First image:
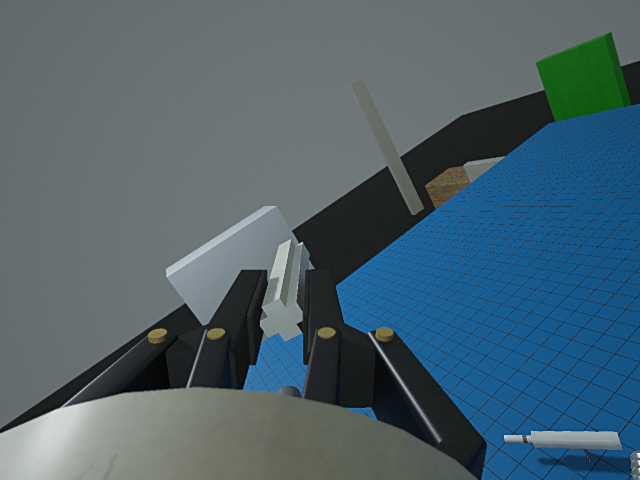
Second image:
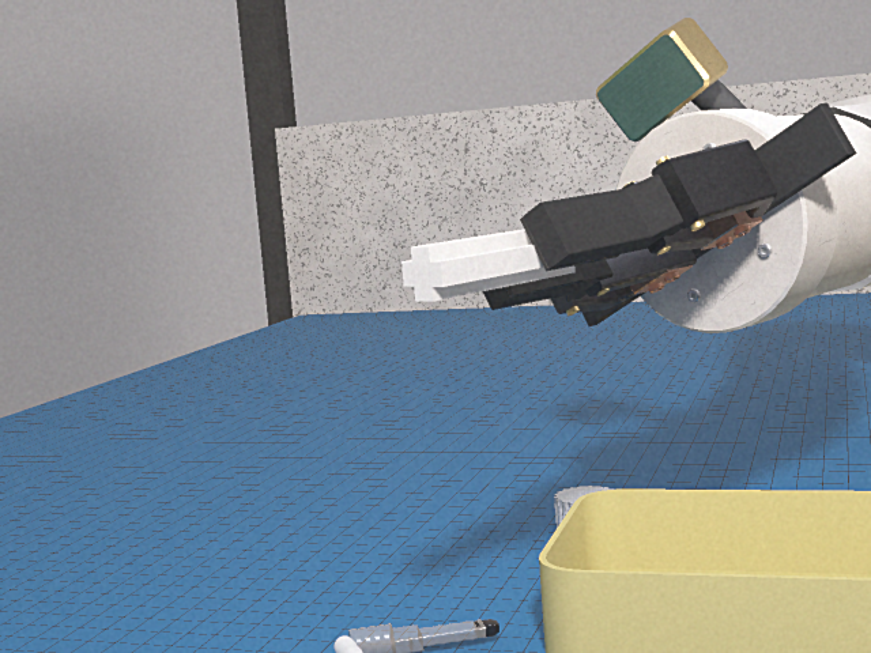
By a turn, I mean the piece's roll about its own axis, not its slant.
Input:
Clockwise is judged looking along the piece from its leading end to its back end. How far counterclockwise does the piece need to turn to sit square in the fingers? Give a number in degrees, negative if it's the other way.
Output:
29
